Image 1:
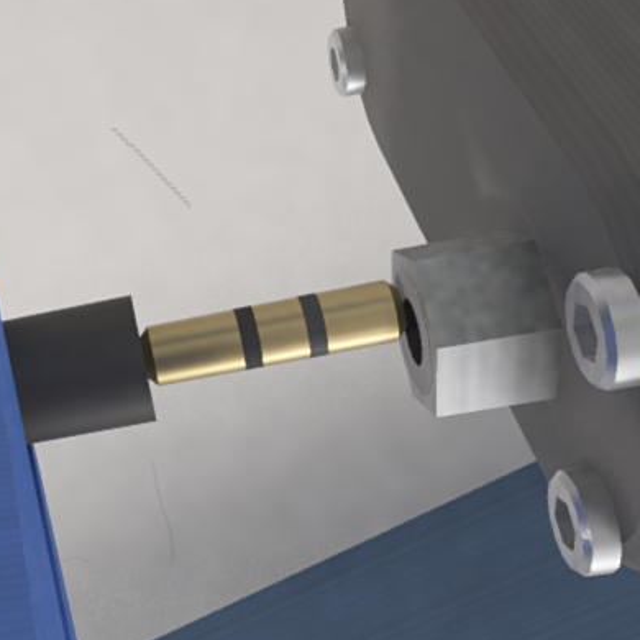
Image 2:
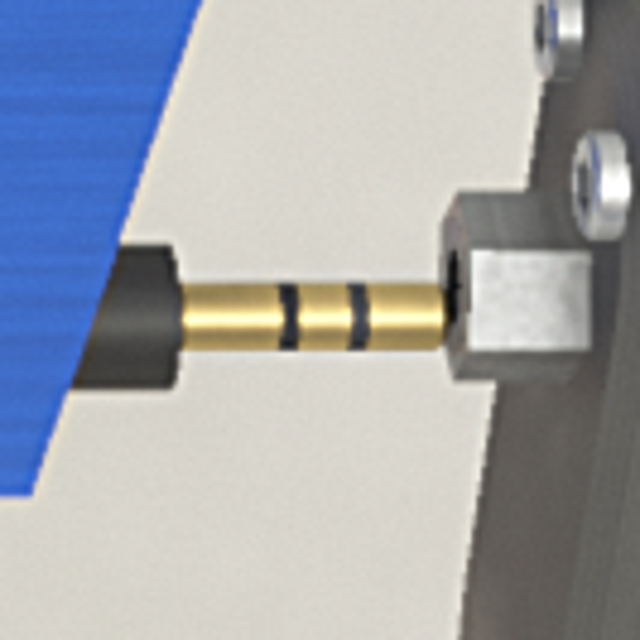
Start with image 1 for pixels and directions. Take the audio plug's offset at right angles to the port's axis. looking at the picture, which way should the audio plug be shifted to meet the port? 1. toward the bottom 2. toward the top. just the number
1

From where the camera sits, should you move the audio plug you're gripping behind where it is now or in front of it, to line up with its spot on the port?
In front

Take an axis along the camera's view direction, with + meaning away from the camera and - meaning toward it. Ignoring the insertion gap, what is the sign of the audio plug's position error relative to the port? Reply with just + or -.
+
